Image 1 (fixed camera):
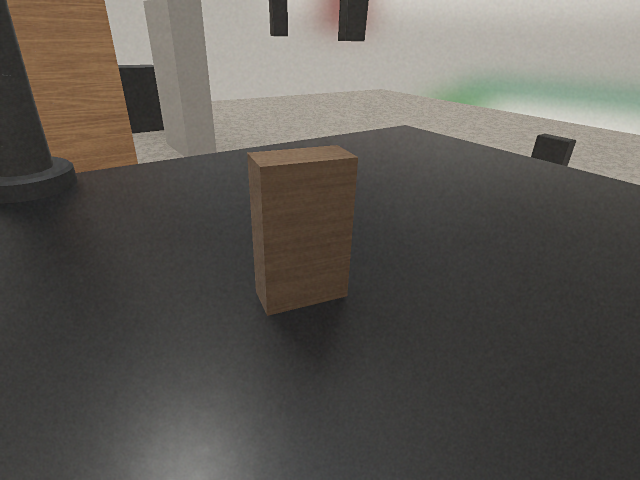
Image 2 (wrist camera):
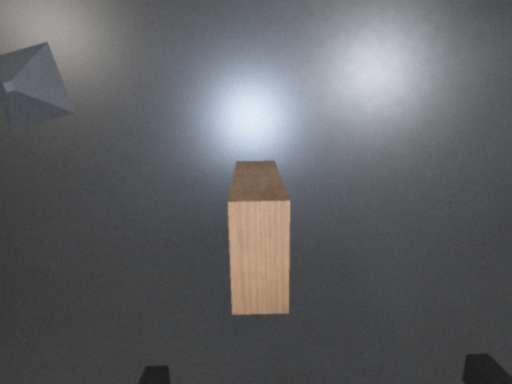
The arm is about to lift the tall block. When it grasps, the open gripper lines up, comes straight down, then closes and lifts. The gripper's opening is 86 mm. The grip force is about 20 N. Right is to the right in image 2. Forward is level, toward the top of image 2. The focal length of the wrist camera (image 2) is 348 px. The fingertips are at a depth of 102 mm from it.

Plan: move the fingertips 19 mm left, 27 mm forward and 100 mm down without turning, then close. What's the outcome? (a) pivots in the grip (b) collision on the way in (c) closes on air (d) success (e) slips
d
